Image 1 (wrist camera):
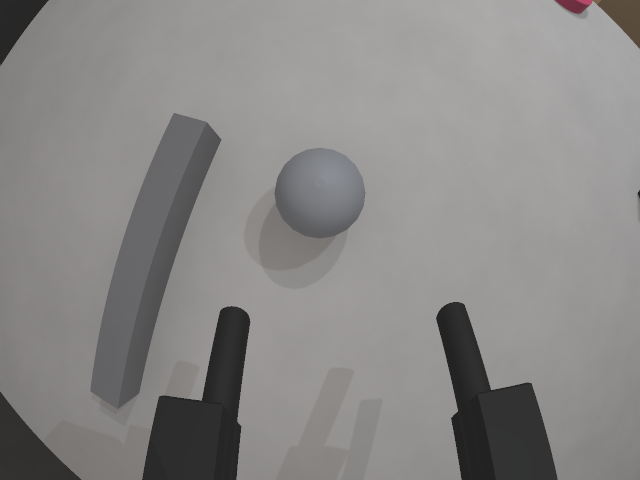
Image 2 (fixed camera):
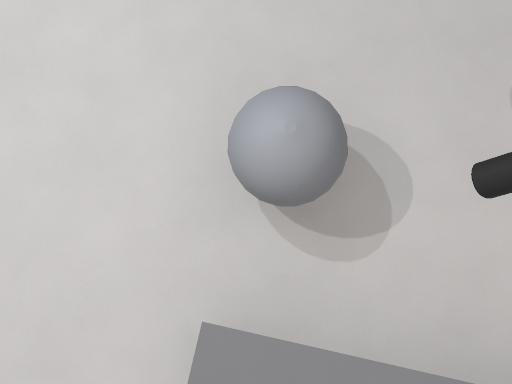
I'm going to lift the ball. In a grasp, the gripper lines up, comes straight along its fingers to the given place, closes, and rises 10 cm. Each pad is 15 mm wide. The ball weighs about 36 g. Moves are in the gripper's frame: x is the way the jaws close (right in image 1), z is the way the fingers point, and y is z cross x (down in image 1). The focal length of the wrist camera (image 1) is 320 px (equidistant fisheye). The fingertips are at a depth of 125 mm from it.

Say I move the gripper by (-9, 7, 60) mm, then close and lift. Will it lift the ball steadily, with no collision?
No.
